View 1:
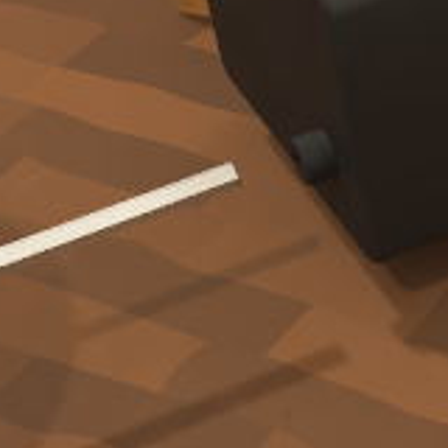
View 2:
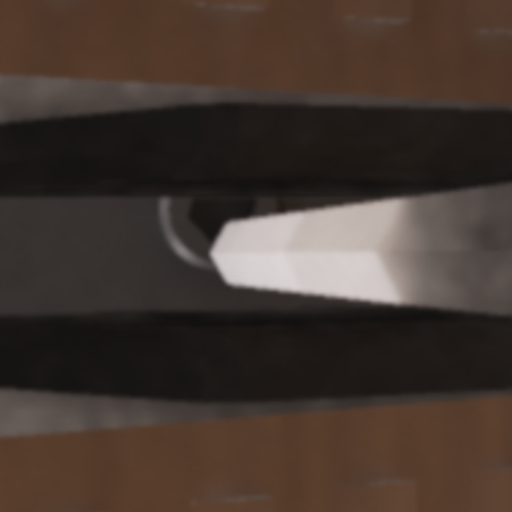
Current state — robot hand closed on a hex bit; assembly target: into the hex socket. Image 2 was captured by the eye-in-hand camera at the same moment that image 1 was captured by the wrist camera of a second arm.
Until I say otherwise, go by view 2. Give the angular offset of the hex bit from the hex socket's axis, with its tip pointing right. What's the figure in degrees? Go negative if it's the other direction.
0
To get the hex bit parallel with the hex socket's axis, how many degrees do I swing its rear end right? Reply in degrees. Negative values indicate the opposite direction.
0
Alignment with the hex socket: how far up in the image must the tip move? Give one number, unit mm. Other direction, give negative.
2.2
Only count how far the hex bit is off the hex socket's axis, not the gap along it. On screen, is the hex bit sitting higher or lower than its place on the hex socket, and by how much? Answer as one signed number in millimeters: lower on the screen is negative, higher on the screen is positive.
-2.2 mm
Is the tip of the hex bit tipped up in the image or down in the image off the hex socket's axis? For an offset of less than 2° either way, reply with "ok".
ok
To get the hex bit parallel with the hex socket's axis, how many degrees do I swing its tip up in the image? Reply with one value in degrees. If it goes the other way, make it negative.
0
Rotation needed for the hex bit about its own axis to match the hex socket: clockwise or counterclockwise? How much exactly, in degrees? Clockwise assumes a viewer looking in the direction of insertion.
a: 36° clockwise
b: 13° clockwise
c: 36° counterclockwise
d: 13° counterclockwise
d
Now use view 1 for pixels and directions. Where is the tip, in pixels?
[236, 174]
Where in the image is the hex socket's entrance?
[298, 163]
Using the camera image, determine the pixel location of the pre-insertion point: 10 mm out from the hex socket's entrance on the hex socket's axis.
[222, 191]
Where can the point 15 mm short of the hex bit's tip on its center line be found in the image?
[120, 217]
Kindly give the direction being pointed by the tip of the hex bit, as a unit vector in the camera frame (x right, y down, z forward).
[0.86, -0.36, 0.35]
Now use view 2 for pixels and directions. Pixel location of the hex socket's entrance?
[222, 209]
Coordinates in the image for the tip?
[244, 253]
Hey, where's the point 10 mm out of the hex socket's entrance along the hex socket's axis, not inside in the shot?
[241, 206]
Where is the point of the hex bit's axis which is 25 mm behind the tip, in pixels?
[303, 252]
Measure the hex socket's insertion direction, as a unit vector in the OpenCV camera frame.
[-0.14, -0.01, 0.99]
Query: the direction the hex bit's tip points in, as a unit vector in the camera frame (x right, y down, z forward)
[-0.13, -0.01, 0.99]
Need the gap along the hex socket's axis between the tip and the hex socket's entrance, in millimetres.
7.4
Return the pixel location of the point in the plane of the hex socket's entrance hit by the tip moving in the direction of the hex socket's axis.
[231, 252]
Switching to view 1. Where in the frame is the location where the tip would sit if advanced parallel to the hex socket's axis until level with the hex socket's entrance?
[291, 153]
